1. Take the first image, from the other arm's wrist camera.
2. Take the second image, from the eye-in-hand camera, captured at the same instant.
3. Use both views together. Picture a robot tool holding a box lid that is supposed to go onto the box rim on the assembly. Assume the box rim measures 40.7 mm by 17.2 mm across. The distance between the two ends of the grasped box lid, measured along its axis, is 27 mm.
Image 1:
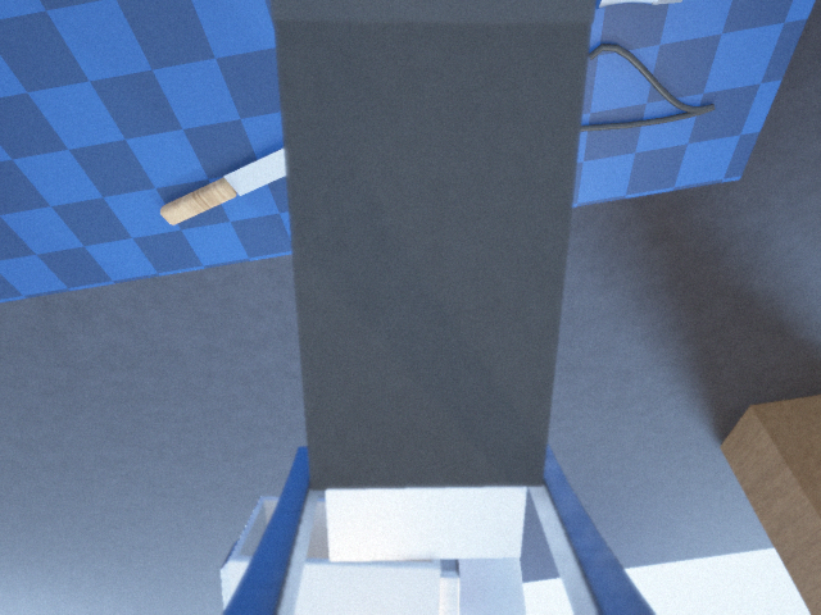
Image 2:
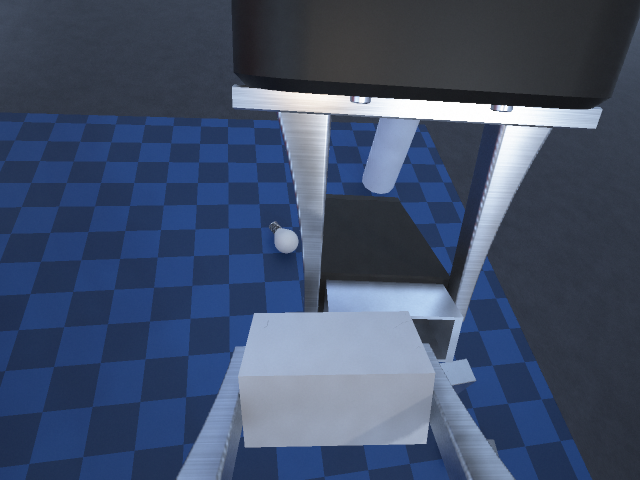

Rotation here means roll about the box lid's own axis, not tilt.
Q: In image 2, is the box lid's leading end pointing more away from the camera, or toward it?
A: Away
